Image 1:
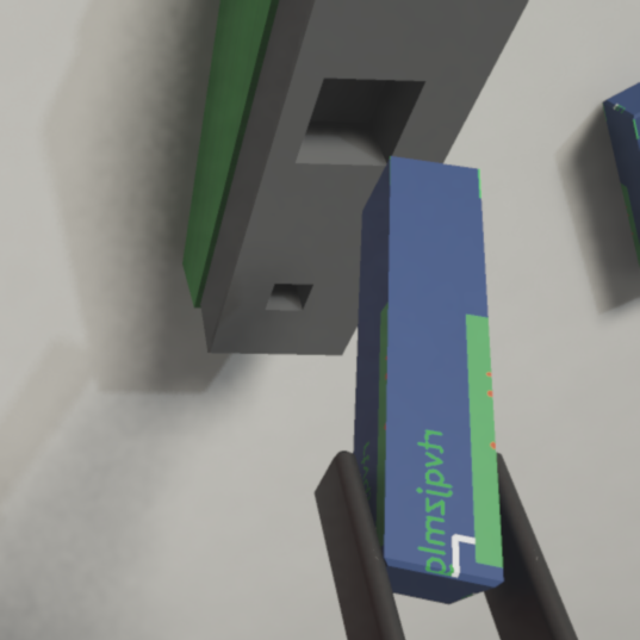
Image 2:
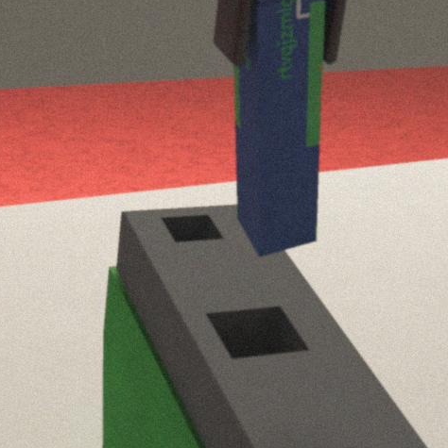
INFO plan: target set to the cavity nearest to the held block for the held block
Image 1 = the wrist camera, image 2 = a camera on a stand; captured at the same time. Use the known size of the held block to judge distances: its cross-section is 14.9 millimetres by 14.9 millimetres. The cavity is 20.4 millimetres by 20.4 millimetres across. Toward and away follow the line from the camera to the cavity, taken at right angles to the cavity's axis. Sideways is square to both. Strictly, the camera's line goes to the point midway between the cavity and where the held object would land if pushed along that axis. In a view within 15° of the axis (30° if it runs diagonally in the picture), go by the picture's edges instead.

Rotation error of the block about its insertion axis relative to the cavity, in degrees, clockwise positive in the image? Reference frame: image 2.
-1.9
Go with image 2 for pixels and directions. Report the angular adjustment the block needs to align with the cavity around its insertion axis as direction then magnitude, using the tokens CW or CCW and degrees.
CW 1.9
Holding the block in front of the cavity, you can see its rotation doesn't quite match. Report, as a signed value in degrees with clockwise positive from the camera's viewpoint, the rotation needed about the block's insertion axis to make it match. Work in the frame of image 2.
+1.9 degrees
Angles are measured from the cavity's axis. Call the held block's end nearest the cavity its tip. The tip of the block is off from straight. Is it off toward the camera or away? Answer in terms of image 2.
away
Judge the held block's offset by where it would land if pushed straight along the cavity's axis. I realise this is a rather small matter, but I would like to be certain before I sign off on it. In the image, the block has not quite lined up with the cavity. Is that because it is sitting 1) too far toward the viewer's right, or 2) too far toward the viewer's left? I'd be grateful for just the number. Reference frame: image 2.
1
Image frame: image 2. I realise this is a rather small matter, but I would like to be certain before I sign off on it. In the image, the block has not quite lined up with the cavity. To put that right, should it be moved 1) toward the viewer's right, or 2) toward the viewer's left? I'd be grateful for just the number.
2
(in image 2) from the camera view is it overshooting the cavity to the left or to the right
to the right
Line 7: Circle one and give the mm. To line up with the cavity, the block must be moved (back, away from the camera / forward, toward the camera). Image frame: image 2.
Forward, toward the camera, 5 mm
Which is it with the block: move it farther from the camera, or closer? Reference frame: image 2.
Move it closer to the camera, 5 mm.
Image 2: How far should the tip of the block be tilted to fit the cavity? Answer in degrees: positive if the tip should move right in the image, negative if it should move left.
-6.1°
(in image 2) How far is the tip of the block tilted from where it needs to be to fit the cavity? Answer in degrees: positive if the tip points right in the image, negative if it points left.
+6.1°
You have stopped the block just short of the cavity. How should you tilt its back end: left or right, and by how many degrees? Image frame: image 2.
Right, 6.1°
